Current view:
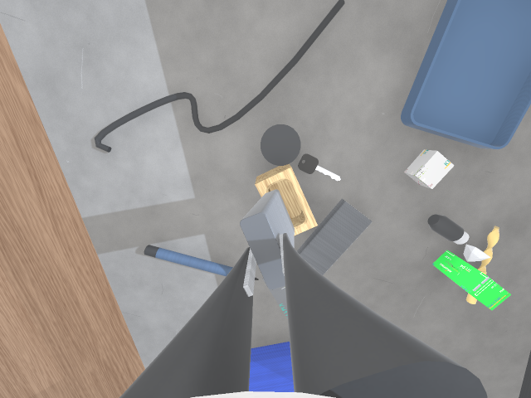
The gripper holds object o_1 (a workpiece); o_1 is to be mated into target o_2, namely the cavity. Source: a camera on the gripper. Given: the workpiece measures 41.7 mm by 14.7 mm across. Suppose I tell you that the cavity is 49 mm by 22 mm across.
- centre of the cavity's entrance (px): [287, 205]
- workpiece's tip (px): [279, 212]
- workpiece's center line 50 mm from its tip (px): [273, 229]
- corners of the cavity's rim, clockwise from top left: [266, 188], [287, 178], [307, 222], [287, 231]
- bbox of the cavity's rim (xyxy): [266, 178, 307, 231]
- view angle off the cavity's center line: 19°
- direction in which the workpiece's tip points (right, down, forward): [0.11, -0.18, 0.98]
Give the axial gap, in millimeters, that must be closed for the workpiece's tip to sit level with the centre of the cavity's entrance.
Hard to tell at this size: about 10 to 33 mm. A closer look would settle it.
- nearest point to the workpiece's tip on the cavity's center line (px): [288, 210]
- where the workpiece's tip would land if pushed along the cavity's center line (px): [278, 207]
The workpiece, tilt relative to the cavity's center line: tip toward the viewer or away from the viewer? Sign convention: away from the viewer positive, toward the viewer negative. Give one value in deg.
8
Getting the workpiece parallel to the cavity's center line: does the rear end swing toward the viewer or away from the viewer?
away
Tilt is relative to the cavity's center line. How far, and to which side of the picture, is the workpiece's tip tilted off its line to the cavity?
6° to the right
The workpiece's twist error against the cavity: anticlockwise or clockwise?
The twist error is clockwise.
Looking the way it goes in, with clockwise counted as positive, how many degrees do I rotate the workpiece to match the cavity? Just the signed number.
-3
